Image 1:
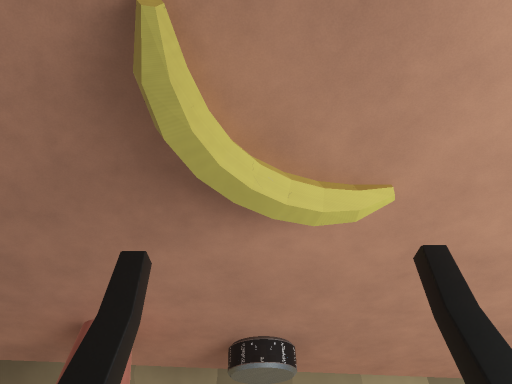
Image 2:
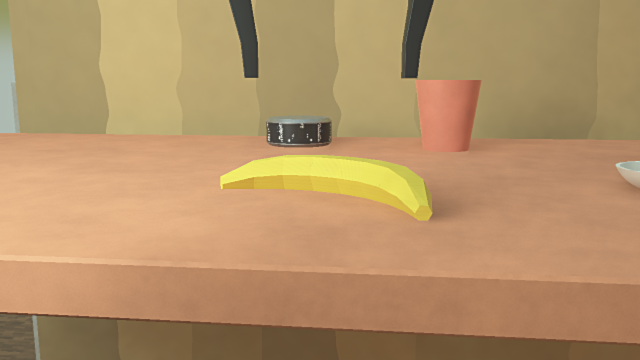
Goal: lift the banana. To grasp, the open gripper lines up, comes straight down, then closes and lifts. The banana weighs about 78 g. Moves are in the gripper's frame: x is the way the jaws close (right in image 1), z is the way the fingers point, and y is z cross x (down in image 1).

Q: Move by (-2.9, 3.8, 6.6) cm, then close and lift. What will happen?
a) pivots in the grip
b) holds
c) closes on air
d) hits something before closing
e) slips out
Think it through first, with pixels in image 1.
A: Open fingertips: (133, 191) and (304, 187)
Their height above the table: 1.8 cm
Way in: clear.
The fingers overlap it by 0.8 cm from their tips.
They meet a corner or a slope.
That's too steep for friction to hold.
Answer: e

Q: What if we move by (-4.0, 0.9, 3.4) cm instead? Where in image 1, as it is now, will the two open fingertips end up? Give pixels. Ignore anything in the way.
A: (75, 201) and (292, 197)

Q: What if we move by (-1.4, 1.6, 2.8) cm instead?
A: (138, 220) and (354, 216)

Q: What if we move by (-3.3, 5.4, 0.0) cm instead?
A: (105, 318) and (308, 314)

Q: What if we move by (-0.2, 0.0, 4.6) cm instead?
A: (163, 166) and (379, 162)

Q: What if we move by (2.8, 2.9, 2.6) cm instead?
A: (235, 238) and (439, 234)

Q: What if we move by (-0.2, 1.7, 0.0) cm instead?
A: (153, 280) and (396, 275)

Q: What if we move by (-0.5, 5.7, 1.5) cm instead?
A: (170, 290) and (358, 286)
